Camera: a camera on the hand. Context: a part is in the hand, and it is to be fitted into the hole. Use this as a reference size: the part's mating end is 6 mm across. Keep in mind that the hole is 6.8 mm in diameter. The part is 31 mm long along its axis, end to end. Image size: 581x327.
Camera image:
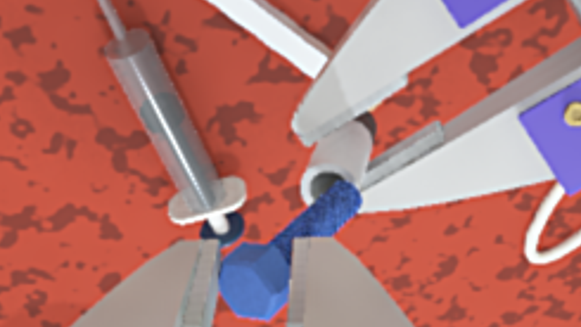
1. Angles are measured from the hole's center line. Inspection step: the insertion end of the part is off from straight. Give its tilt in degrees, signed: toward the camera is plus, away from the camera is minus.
6°
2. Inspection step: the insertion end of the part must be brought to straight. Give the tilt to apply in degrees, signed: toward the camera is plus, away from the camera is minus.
-6°
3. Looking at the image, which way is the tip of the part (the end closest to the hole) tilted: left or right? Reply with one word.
right
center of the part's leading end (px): [347, 196]
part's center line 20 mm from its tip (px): [283, 255]
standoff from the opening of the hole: 1.0 mm
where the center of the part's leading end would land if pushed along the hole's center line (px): [348, 193]
